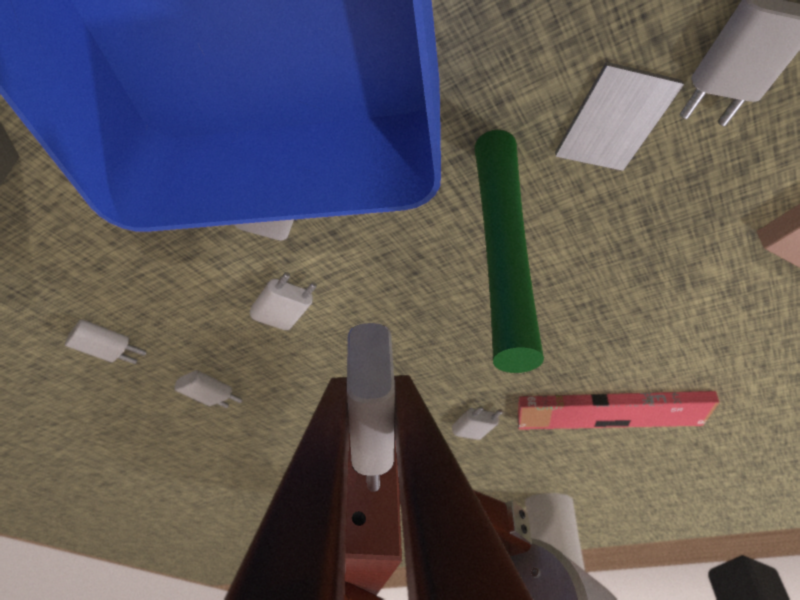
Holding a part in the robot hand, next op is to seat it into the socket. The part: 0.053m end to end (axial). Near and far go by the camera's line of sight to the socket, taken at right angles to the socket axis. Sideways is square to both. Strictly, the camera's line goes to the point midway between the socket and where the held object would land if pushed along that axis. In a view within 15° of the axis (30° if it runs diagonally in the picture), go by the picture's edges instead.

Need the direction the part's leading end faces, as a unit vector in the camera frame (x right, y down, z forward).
[-0.01, 0.76, 0.65]
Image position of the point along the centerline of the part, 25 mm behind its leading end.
[371, 418]
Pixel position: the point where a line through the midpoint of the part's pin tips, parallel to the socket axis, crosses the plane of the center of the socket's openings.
[369, 469]
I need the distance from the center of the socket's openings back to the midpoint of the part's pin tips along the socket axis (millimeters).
5
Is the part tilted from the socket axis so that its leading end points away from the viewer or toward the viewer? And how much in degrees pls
1° toward
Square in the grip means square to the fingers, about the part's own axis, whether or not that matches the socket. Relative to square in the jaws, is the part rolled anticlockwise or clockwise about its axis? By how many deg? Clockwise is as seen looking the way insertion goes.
0°
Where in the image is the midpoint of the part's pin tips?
[372, 462]
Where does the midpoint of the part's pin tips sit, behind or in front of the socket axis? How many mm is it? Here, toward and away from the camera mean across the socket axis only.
9 mm behind
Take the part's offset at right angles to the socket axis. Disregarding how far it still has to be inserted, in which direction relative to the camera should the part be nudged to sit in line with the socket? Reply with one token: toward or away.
toward
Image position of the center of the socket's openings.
[359, 491]
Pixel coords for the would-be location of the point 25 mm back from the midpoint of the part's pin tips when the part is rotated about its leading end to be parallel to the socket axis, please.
[389, 426]
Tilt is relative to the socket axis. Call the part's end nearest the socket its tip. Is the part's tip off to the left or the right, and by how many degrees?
The right, 15°
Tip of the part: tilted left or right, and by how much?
Right by 15°
